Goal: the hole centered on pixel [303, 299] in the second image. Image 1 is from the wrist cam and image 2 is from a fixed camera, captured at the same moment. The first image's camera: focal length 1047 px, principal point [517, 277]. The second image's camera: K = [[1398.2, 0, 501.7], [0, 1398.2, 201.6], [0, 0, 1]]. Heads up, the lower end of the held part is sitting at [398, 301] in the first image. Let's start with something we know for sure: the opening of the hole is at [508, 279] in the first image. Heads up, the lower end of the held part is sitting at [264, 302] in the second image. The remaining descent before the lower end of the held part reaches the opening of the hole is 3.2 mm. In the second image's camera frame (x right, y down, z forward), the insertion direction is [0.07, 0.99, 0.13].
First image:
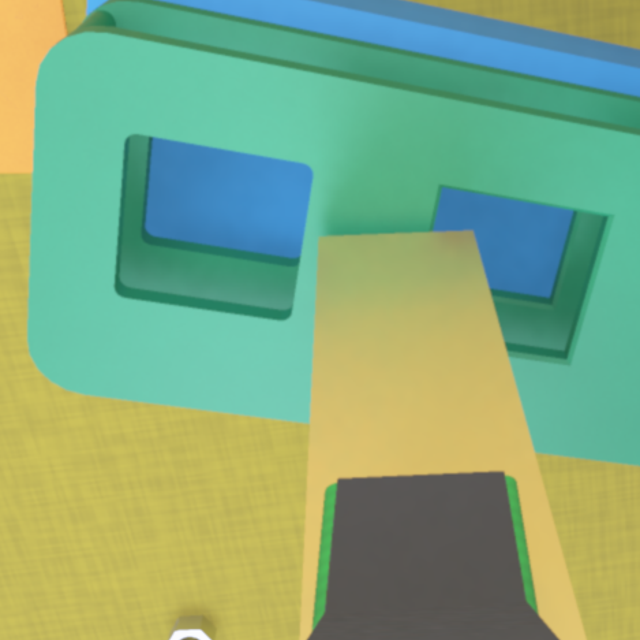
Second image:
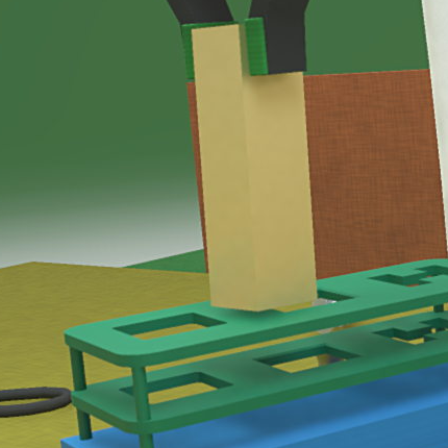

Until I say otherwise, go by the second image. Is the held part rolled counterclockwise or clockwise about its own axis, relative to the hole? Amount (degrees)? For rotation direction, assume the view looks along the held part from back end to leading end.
Counterclockwise, 12°
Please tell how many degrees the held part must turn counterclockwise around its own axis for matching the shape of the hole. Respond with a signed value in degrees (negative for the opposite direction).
-12
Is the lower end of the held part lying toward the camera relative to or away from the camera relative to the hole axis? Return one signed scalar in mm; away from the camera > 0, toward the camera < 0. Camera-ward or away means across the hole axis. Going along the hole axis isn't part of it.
-16.3
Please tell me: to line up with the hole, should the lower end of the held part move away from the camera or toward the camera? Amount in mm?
Away, 16.3 mm
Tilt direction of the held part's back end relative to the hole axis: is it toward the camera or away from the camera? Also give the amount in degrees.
Away, 2°
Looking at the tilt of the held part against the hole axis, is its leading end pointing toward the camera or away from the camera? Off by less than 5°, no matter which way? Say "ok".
ok
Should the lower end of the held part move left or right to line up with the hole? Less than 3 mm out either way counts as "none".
Right
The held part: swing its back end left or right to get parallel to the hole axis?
Left
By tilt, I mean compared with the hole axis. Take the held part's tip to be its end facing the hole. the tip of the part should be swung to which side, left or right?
right
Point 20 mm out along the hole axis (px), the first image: [518, 327]
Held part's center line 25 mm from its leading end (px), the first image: [405, 364]
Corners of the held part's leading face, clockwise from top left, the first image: [318, 236], [473, 230], [472, 361], [327, 370]
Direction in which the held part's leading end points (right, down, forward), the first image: [-0.15, -0.44, 0.88]
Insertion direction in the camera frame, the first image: [-0.10, -0.45, 0.89]
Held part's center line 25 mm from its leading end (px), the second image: [260, 242]
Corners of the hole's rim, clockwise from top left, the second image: [247, 301], [319, 287], [360, 296], [286, 311]
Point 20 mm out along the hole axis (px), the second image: [299, 252]
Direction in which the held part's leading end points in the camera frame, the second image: [0.05, 0.99, 0.09]
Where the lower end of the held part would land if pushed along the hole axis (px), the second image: [265, 310]
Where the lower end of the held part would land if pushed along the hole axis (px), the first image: [398, 294]
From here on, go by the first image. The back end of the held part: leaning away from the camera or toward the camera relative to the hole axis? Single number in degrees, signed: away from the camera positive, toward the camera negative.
0
